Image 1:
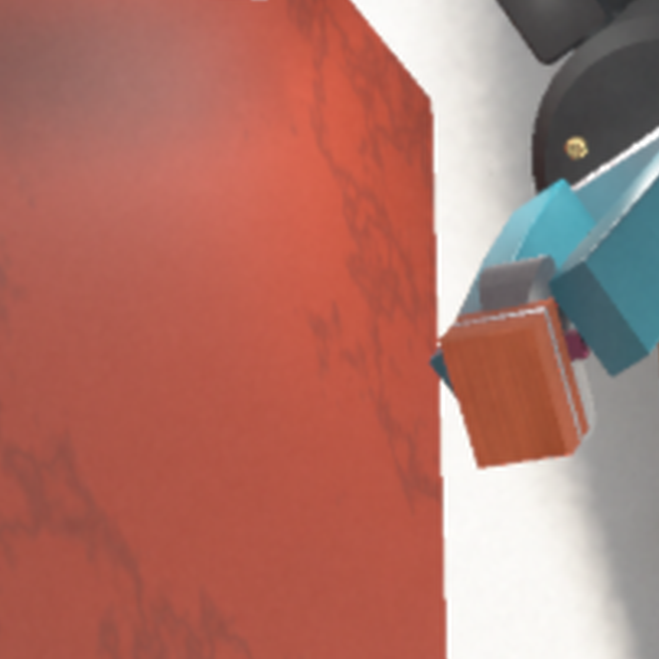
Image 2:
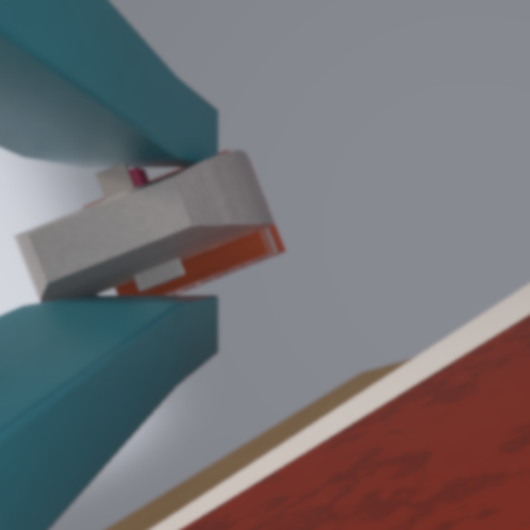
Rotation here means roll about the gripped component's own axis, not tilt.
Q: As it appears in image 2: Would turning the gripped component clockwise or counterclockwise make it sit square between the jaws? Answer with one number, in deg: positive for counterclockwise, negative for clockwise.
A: -22

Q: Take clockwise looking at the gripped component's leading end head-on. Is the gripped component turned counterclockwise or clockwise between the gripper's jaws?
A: clockwise

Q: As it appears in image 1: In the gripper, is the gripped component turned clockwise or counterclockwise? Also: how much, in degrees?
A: clockwise, 22°
